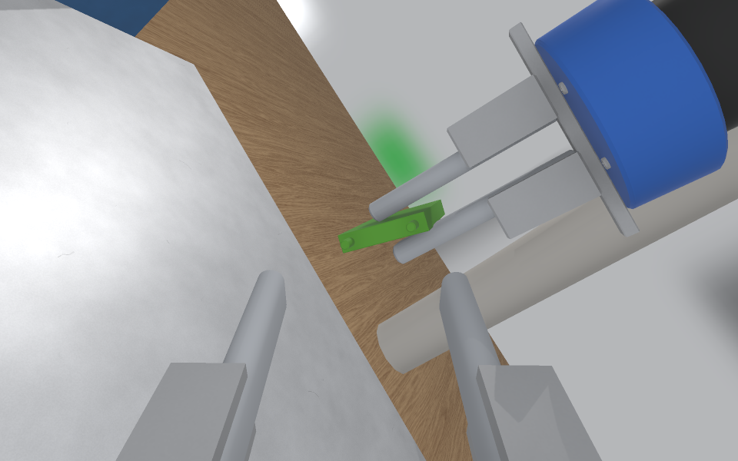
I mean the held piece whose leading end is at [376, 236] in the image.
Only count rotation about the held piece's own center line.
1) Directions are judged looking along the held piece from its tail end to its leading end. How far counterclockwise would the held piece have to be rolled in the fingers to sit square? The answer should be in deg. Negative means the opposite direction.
-13
